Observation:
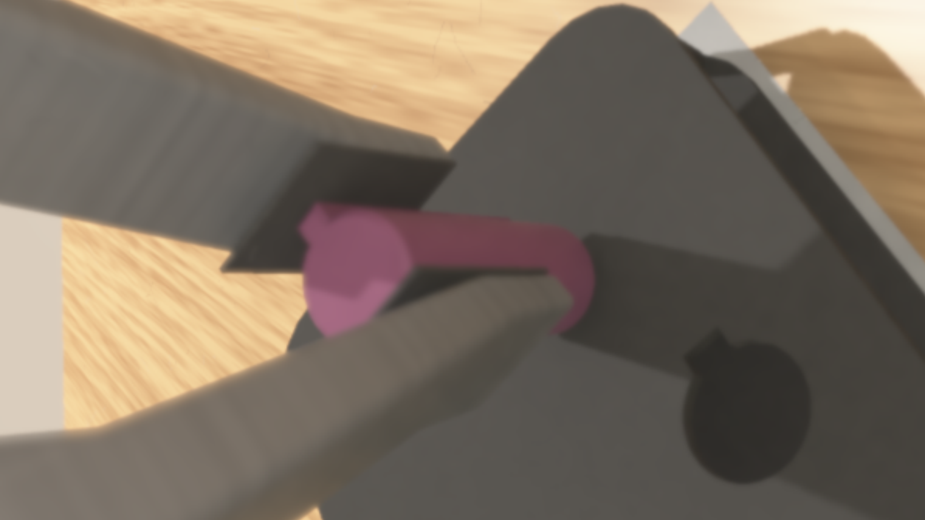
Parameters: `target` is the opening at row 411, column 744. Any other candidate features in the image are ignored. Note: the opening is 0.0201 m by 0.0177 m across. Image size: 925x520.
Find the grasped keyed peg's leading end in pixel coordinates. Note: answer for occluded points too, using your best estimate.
(546, 279)
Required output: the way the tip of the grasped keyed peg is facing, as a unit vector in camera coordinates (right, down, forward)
[0.57, 0.00, 0.82]
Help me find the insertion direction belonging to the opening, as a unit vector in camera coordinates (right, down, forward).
[0.70, 0.22, 0.68]
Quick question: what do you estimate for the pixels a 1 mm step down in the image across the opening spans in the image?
8.2
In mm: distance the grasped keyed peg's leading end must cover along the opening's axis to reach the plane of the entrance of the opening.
3 mm
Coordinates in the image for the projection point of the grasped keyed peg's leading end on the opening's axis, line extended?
(729, 407)
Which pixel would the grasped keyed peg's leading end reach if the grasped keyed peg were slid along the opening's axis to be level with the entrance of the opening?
(561, 284)
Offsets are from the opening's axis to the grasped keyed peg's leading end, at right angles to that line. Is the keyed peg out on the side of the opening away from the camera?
Yes
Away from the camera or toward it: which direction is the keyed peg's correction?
Toward the camera.
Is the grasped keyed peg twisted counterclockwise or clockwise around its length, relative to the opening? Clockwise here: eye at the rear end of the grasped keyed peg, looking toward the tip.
Counterclockwise
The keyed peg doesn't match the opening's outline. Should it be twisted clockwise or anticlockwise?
clockwise
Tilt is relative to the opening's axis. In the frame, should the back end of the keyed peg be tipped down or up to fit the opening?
up
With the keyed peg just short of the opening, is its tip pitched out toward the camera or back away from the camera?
Back away from the camera
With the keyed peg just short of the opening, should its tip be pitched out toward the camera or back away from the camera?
Out toward the camera
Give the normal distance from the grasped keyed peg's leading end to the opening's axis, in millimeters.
35 mm
